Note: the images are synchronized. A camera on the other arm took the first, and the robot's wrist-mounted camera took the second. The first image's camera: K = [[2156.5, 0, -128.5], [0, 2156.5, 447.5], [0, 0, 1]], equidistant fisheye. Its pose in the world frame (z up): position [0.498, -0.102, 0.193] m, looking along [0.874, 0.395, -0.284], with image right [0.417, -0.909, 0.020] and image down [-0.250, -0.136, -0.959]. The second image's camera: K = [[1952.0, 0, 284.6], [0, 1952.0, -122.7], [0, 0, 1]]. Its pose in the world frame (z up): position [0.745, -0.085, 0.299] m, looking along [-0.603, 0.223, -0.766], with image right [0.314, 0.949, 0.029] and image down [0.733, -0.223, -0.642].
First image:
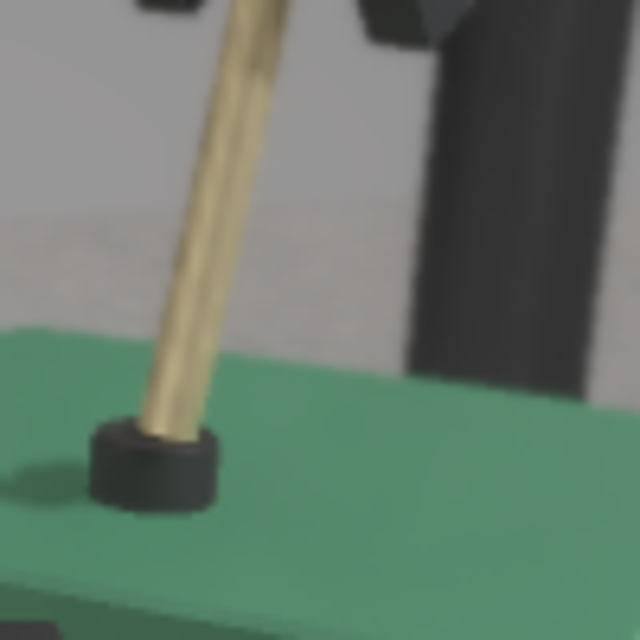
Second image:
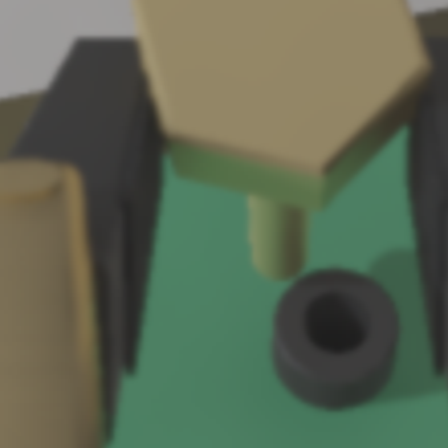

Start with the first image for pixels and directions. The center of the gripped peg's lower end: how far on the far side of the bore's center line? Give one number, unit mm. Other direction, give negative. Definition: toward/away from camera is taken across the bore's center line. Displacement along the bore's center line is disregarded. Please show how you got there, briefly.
The first image: tip at (166, 435), bore at (156, 432)
The second image: tip at (280, 252), bore at (336, 322)
Let g be the gap along the axis, d the offset away from the first image's camera, and s the offset to the right in the first image
s ≈ 0.9 mm
In the first image it looks -0.1 mm out along the axis: 0.96 g + 0.27 d = -0.1
In the second image it looks 5.4 mm out along the axis: 0.46 g - 0.67 d - 0.58 s = 5.4
Solving: g = 2.0 mm, d = -7.5 mm
=> -7.5
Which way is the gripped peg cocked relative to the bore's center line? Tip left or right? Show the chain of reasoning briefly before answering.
Tip at (166, 435)
30 mm back along its center line: (244, 82)
If it were straight, that would be at (185, 75)
The difference has a component of 60.2 px right
At about 12.24 px/mm, that's 60.2 / 12.24 = 4.9 mm
Its tail end leans asin(4.9 / 30) = 9° that way, so its tip points left
=> left
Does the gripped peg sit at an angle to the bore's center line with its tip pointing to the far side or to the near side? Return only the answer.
near side
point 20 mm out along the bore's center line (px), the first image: (168, 205)
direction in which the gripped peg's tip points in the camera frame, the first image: [-0.21, 0.97, 0.12]
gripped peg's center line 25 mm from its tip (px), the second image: (280, 169)
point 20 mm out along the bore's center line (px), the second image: (348, 206)
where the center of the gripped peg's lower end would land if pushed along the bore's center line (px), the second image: (280, 263)
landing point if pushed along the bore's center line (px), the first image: (165, 457)
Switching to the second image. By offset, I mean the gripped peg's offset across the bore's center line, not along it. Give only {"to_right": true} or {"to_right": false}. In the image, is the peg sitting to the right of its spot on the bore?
{"to_right": false}
